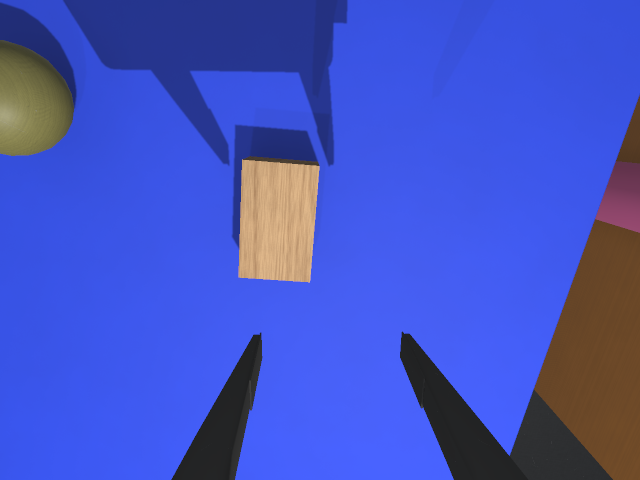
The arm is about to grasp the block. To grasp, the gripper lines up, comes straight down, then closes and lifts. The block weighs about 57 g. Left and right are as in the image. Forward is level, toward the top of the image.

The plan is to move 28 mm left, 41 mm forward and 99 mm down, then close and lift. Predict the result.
It's held firmly, and lifts cleanly.
